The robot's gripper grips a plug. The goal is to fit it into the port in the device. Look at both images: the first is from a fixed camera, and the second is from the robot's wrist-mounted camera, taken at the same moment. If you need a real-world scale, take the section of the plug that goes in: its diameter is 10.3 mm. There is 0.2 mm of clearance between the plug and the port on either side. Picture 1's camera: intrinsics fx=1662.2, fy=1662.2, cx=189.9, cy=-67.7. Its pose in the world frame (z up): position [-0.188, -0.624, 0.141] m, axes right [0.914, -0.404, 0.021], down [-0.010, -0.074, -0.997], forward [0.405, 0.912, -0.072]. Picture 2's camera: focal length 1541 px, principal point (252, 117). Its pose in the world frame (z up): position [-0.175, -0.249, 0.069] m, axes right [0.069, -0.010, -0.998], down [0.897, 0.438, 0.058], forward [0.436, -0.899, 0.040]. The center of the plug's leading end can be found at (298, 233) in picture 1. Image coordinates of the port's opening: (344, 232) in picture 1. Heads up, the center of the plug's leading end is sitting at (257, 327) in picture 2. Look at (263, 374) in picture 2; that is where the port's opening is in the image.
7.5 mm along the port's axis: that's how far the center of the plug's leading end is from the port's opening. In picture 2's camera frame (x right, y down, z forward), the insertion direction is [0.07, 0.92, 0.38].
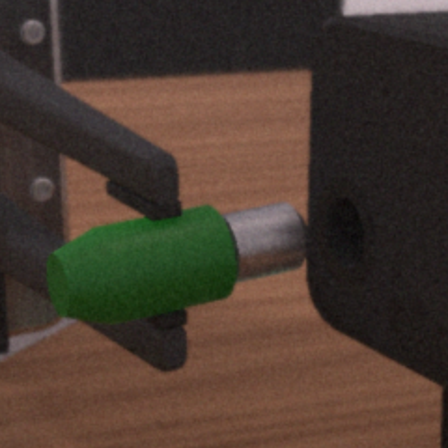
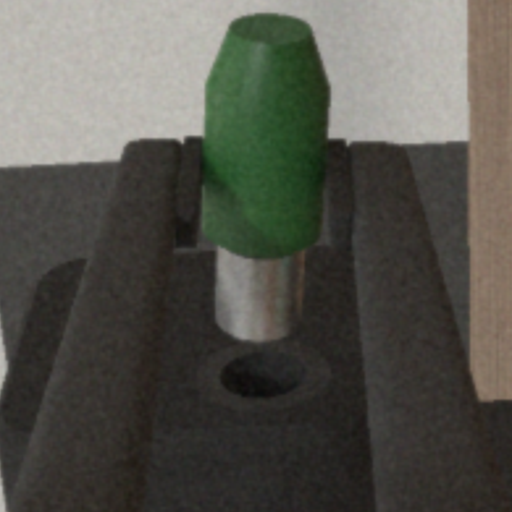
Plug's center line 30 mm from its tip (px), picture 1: (115, 273)
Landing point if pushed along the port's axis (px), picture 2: (261, 380)
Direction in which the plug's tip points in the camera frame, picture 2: [-0.03, 0.90, 0.42]
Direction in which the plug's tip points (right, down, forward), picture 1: [0.91, -0.11, 0.41]
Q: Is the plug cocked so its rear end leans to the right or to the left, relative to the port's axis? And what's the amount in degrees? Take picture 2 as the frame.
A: Right, 6°
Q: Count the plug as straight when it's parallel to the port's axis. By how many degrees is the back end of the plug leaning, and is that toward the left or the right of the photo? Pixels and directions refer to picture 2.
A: 6°, toward the right.
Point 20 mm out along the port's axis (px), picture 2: (251, 229)
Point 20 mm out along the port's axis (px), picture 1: (229, 245)
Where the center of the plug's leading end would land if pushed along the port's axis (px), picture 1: (339, 229)
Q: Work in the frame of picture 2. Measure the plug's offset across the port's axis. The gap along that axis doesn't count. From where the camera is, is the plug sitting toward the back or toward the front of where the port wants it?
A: front
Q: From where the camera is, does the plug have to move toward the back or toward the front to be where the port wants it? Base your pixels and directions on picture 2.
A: back
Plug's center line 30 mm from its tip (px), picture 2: (267, 101)
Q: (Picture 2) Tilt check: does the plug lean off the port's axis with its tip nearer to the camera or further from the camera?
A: Further
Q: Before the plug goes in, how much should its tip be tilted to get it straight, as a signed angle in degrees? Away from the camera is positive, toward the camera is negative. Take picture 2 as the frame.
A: -3°
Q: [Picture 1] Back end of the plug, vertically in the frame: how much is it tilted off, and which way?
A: 5°, down
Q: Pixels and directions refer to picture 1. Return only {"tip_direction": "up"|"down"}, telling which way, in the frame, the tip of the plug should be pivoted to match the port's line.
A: {"tip_direction": "down"}
